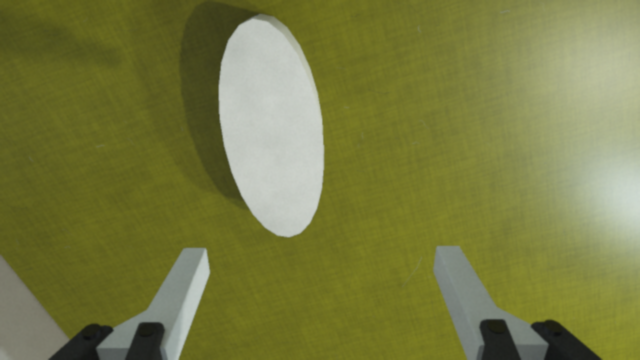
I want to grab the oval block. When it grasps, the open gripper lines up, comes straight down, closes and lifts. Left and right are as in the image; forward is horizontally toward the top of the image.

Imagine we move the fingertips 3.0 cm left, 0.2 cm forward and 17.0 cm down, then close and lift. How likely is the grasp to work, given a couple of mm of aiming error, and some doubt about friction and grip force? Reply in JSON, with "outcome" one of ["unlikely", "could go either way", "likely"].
{"outcome": "likely"}

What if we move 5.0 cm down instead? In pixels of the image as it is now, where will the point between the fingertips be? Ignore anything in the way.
(320, 194)

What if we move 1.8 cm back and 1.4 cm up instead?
(321, 326)
